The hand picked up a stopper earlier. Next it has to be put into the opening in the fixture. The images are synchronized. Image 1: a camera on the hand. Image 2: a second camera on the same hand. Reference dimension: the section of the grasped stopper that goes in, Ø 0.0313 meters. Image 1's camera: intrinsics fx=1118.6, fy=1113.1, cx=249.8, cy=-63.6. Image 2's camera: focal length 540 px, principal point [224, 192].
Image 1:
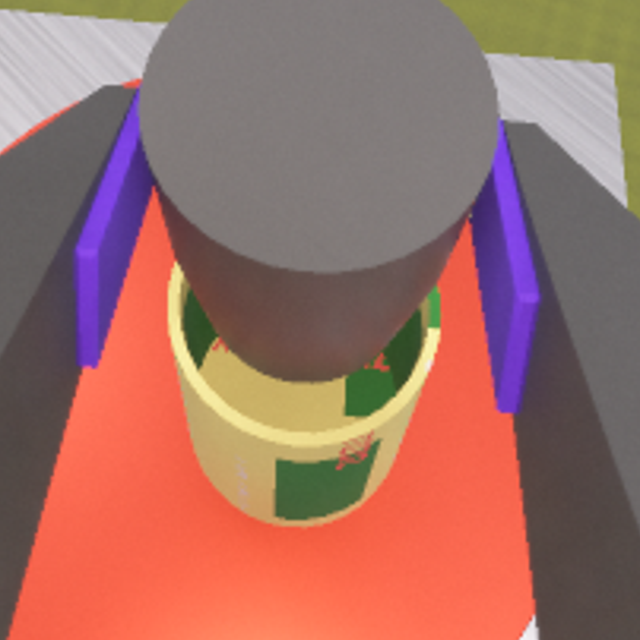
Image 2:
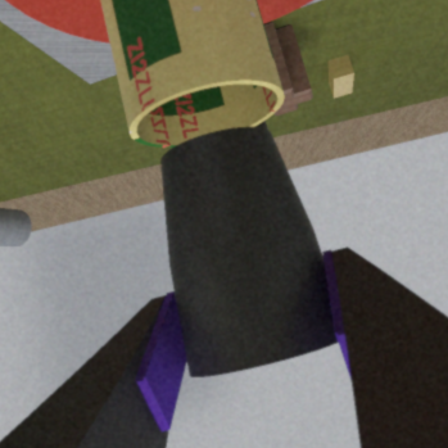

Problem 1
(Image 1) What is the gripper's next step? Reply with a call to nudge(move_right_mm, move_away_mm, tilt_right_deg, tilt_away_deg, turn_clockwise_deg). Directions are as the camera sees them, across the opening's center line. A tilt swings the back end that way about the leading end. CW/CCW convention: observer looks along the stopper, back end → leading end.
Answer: nudge(0.2, 0.1, 0, 0, 0)
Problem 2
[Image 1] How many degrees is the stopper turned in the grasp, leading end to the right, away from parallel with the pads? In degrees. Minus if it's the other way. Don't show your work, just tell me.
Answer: 0
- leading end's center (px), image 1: [304, 279]
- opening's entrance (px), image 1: [303, 300]
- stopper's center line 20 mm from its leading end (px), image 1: [309, 211]
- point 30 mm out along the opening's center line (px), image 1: [311, 203]
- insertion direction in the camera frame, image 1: [0.01, 0.61, 0.79]
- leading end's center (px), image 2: [216, 149]
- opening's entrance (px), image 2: [207, 117]
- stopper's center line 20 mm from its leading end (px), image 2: [238, 237]
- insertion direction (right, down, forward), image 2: [-0.24, -0.95, 0.21]
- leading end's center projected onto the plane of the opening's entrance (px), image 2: [208, 117]
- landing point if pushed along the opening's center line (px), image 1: [302, 301]
